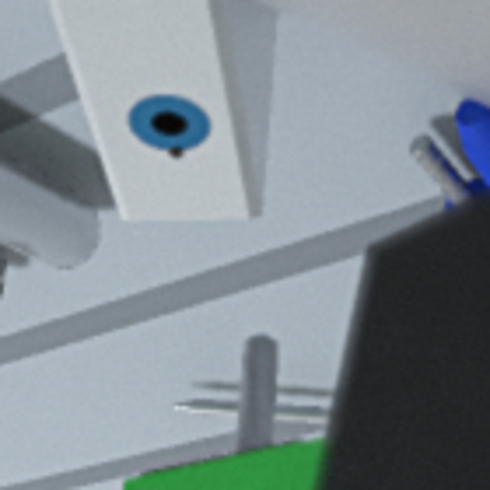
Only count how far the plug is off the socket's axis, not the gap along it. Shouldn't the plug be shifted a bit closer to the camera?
No

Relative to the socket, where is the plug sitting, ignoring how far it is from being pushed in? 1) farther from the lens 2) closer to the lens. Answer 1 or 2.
2

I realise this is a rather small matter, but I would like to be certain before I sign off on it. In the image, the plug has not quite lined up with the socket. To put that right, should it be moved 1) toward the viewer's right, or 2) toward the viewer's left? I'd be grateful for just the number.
2
